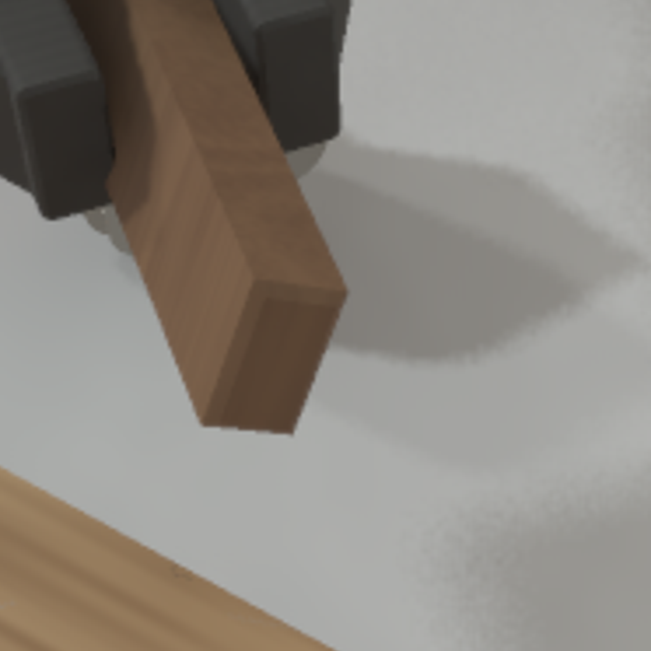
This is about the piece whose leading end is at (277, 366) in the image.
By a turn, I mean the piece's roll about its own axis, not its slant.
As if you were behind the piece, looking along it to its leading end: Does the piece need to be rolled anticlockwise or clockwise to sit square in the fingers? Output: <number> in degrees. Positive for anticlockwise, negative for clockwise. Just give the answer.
-27
